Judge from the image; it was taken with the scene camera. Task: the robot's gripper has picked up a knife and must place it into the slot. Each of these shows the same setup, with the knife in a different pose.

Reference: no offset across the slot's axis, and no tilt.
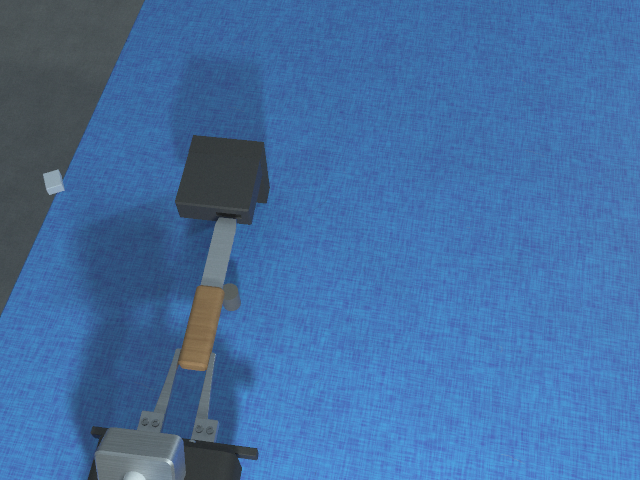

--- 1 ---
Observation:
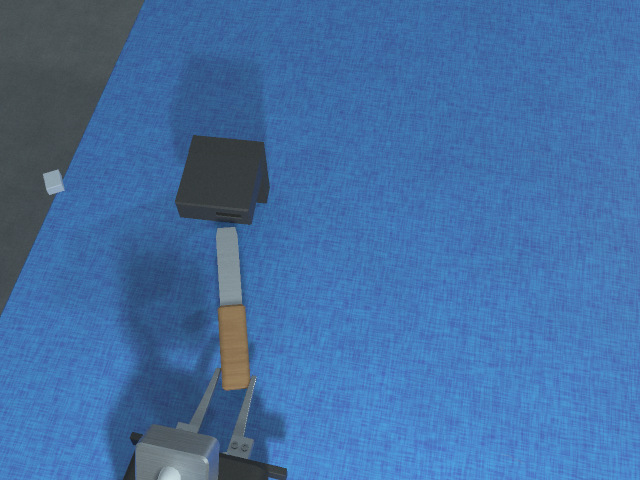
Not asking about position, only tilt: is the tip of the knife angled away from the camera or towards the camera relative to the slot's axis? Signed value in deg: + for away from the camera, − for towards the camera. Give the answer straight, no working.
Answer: -12

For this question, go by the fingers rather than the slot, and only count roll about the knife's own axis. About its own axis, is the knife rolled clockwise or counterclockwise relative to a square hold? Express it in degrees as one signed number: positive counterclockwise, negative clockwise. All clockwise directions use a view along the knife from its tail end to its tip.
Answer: -10

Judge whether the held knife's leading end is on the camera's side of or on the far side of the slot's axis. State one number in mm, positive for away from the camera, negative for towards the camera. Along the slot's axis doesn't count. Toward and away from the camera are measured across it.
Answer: +2

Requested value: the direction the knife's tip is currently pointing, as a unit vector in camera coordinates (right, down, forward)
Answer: [-0.10, -0.96, 0.28]

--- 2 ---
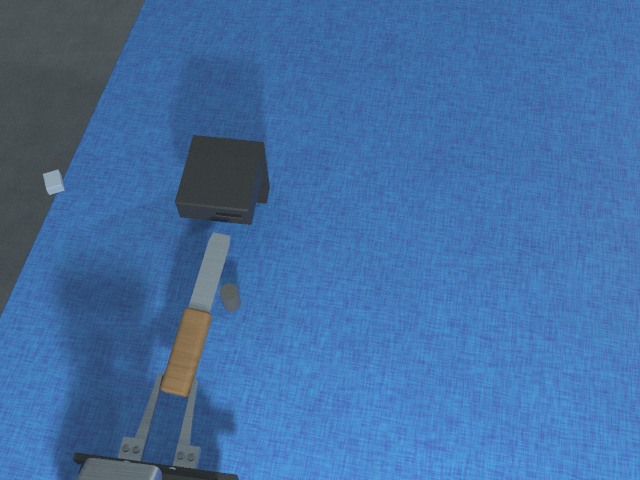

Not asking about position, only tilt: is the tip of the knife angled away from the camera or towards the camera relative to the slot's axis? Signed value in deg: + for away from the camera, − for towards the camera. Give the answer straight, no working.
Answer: -11

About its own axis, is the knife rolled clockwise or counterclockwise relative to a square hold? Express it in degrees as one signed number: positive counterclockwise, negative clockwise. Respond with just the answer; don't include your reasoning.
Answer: +2

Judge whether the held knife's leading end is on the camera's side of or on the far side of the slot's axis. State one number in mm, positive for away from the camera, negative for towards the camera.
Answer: -5

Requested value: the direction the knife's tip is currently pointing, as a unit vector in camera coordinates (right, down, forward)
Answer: [0.23, -0.91, 0.34]

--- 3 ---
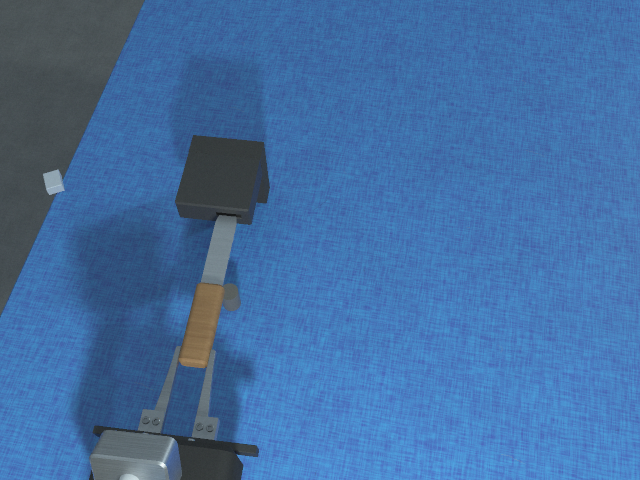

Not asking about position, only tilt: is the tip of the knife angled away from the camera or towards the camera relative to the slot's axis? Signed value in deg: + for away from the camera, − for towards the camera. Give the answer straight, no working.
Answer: 0

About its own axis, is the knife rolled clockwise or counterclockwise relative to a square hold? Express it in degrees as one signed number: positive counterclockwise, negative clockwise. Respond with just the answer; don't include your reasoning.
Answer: -3

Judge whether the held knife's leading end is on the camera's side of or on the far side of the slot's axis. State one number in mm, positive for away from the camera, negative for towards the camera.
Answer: -1

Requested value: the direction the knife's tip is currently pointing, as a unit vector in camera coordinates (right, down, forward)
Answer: [0.14, -0.85, 0.51]

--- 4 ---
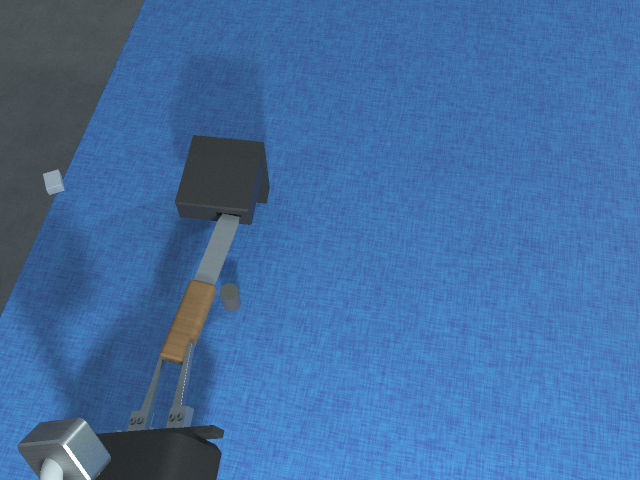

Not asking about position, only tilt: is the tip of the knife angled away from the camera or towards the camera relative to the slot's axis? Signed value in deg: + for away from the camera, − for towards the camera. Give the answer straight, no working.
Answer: -3

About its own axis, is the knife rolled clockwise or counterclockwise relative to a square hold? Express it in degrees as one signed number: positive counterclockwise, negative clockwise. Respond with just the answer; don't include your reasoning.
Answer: -32

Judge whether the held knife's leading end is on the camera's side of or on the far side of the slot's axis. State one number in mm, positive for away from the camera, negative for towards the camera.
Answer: -3

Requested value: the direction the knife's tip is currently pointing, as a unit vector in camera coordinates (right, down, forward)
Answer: [0.28, -0.83, 0.48]

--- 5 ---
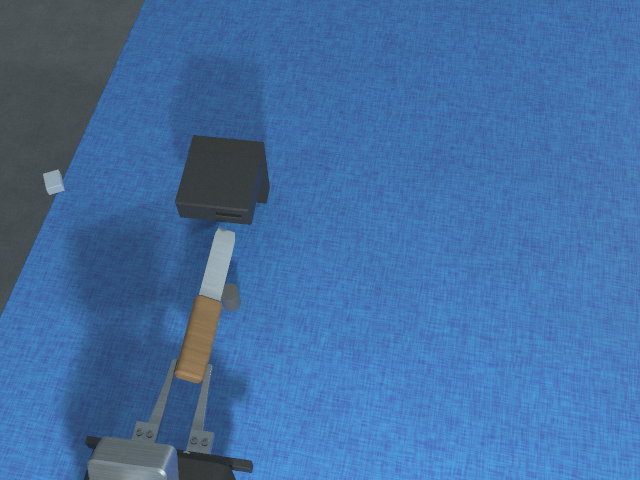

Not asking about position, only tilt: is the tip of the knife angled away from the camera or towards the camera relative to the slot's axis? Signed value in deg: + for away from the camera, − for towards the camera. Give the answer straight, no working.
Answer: +1

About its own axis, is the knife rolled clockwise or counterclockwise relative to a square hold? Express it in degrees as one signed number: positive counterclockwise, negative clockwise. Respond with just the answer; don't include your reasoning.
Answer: -24

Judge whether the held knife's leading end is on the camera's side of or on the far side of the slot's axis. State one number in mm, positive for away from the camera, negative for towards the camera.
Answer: +6

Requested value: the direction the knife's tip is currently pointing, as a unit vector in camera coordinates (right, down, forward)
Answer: [0.15, -0.84, 0.53]

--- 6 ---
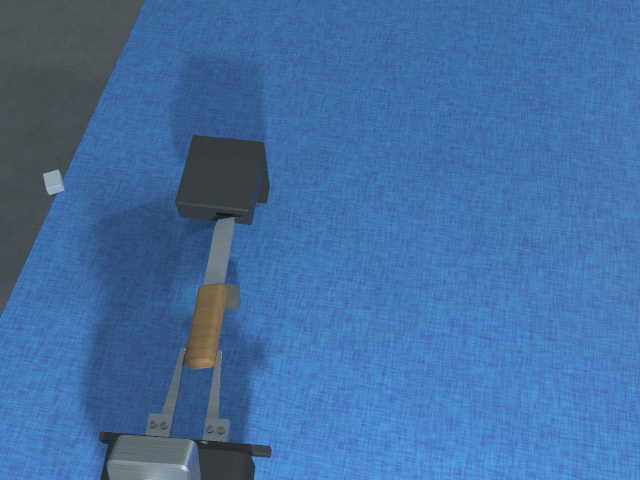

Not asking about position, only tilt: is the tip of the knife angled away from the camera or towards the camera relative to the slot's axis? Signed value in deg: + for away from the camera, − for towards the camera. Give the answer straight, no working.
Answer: +5

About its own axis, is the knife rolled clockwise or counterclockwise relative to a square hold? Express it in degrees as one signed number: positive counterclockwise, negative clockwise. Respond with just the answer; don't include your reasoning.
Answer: +20

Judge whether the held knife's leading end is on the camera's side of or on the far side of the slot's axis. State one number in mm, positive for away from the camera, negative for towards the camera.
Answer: -5

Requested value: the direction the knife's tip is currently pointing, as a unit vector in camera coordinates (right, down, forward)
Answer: [0.08, -0.82, 0.57]

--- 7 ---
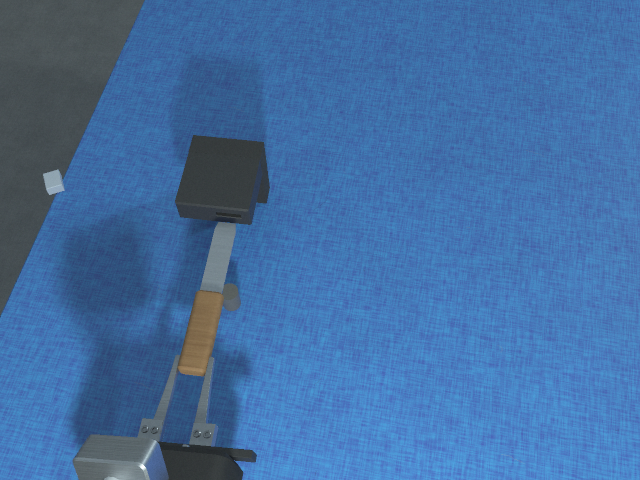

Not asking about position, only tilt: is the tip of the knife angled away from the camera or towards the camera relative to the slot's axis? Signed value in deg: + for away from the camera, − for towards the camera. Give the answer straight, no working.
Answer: 0

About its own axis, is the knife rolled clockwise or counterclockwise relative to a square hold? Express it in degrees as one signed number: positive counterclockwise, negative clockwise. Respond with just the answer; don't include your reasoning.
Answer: -10

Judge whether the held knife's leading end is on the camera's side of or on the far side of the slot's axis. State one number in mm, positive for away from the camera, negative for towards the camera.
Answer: +2

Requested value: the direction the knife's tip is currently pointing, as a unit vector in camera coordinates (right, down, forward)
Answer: [0.14, -0.85, 0.51]
